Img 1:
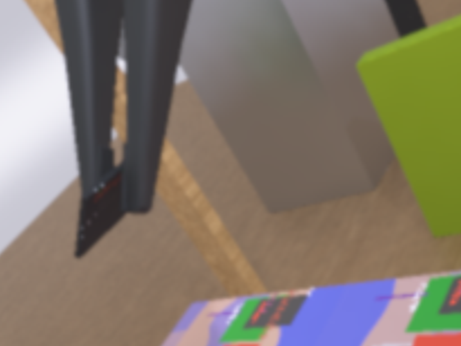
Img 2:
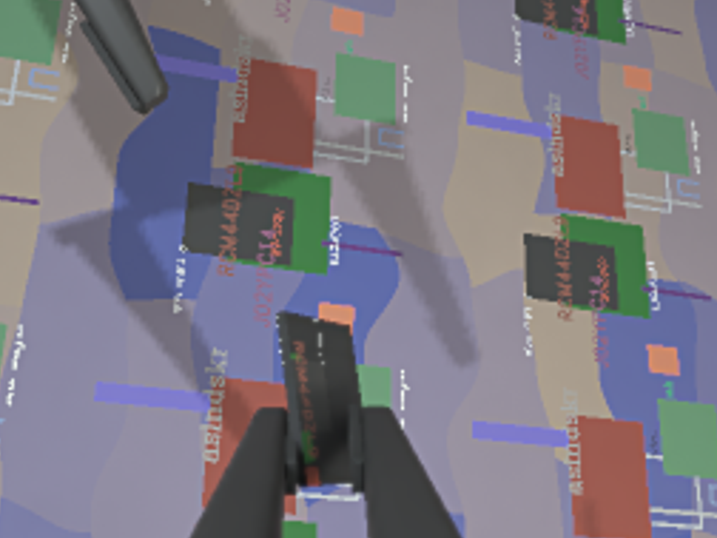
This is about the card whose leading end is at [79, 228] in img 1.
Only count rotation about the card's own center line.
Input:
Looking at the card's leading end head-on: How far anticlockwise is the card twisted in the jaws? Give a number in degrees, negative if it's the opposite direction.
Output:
-32
